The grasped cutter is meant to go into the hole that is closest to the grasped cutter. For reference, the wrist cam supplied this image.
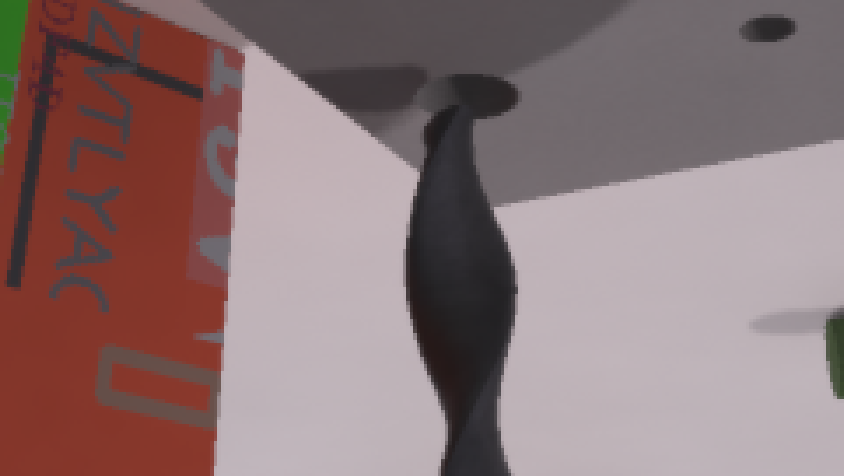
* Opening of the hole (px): x=467, y=97
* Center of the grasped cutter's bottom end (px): x=447, y=126
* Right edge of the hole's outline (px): x=520, y=96
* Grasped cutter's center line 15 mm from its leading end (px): x=464, y=319
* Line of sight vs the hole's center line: 64°
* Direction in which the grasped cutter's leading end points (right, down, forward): [-0.07, -0.82, 0.57]
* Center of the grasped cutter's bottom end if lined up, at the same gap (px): x=468, y=137
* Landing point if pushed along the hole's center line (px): x=447, y=86
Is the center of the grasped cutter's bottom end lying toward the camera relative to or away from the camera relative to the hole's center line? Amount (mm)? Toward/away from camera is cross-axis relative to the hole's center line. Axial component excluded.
2.0 mm toward
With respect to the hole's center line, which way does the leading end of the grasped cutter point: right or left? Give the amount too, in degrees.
4° left
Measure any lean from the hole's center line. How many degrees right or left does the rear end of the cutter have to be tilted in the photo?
4° left.
